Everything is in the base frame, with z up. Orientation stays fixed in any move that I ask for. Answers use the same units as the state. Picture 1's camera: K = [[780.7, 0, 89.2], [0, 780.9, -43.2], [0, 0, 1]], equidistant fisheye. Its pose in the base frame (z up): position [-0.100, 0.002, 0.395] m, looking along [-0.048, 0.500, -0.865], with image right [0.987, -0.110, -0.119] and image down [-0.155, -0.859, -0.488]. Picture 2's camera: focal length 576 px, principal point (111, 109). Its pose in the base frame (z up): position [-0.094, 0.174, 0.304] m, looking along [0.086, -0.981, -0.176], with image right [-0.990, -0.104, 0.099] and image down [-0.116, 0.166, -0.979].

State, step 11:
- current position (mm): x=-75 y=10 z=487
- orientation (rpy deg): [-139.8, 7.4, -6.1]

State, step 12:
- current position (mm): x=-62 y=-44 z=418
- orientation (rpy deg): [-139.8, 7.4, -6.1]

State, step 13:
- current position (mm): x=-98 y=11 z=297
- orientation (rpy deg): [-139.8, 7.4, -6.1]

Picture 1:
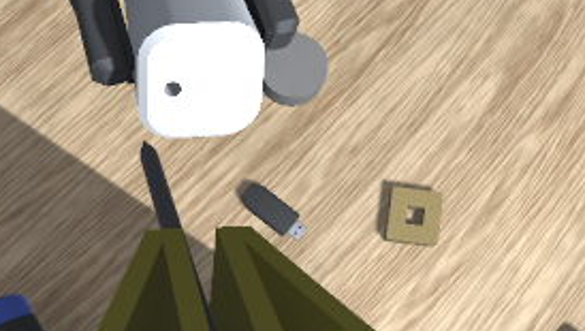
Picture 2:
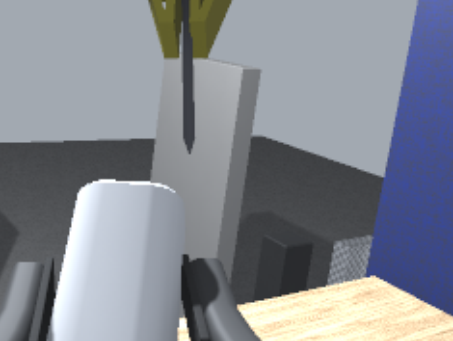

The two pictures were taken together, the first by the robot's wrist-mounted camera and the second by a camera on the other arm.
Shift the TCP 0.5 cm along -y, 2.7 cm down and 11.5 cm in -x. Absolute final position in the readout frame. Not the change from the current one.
x=-213 y=6 z=270
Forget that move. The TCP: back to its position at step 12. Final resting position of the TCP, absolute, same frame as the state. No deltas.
x=-62 y=-44 z=418
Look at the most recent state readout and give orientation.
[-139.8, 7.4, -6.1]
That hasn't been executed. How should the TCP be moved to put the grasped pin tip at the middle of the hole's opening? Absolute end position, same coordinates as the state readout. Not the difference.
x=-92 y=23 z=286
